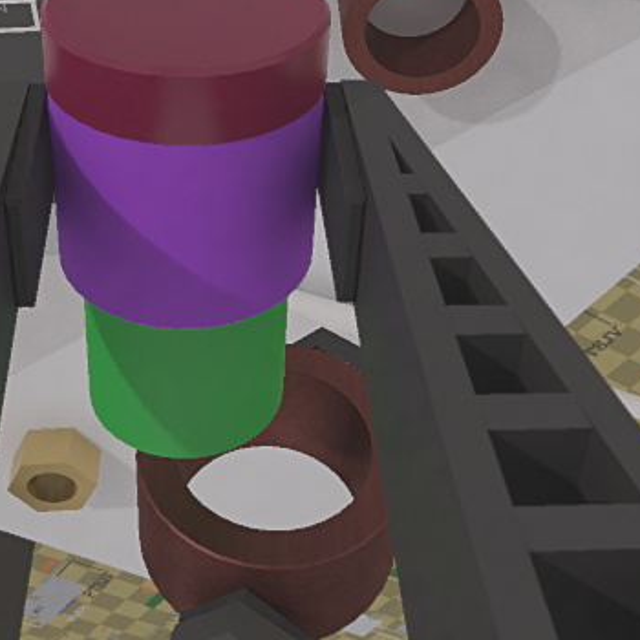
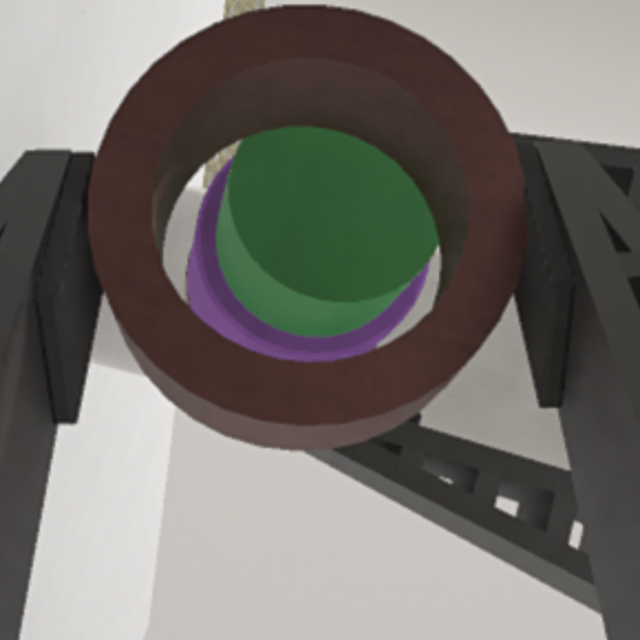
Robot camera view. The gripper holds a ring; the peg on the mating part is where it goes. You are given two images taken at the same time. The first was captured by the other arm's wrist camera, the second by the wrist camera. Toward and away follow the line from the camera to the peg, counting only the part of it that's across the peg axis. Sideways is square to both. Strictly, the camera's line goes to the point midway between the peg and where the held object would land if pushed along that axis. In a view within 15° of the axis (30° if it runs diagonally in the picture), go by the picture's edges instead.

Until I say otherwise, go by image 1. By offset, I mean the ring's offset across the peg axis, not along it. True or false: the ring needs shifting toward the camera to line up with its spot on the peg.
True
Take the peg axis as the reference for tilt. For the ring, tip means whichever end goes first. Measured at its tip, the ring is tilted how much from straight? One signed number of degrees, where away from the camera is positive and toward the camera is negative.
-5°
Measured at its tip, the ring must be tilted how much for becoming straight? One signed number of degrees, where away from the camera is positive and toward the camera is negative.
+5°
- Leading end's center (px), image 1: [273, 442]
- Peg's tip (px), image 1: [186, 383]
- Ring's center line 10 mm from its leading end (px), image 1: [270, 490]
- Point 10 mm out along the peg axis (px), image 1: [186, 441]
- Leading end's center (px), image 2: [303, 256]
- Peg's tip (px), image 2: [341, 191]
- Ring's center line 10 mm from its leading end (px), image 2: [308, 227]
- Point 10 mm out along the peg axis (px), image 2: [356, 164]
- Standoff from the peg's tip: 13 mm
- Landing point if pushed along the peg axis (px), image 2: [288, 284]
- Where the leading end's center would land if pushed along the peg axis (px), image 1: [277, 369]
